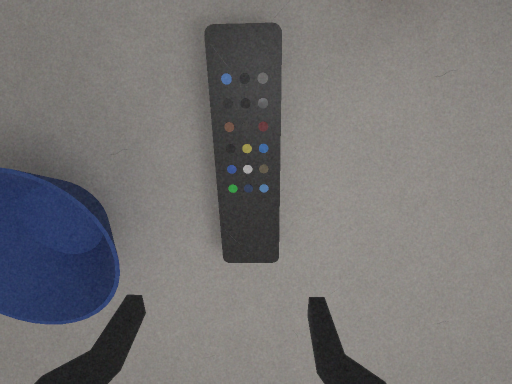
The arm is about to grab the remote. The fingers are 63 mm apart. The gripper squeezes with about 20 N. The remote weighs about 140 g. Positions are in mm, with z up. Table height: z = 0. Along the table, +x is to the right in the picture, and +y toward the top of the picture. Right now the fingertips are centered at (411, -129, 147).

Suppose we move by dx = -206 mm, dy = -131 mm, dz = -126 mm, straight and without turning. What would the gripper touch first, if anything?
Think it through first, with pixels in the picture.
Path of the gripper's tip: (225, 305) to (30, 302)
Height above the table: 147 mm to 21 mm
After 205 mm, a finger hits the bowl at (101, 307).
Answer: The bowl

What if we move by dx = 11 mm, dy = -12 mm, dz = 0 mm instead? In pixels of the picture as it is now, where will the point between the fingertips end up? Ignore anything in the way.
(254, 328)
